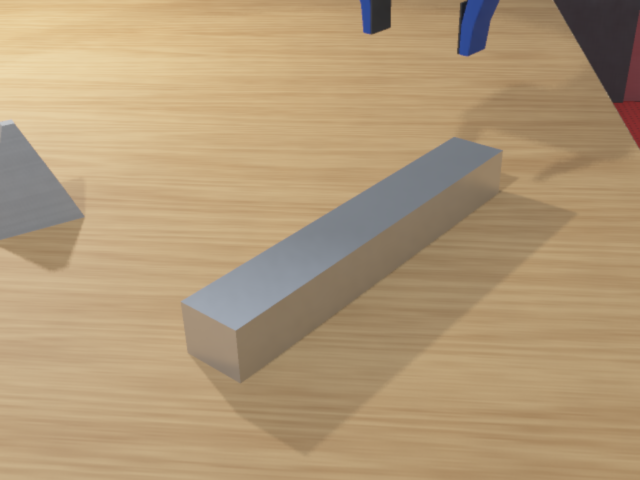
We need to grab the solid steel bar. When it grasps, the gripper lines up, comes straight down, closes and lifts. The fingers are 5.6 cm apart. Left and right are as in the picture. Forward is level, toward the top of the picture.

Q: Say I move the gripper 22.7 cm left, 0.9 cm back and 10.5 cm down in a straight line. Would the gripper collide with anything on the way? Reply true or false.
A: true
